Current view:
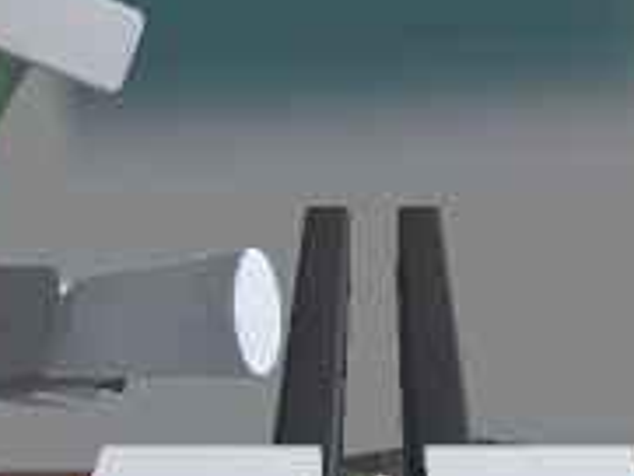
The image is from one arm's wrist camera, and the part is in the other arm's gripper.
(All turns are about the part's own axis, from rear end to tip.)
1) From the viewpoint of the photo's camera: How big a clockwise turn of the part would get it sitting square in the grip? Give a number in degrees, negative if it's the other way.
+16.6
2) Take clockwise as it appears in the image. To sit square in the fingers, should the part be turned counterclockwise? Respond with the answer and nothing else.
No
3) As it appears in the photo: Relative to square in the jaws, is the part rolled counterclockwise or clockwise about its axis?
Counterclockwise
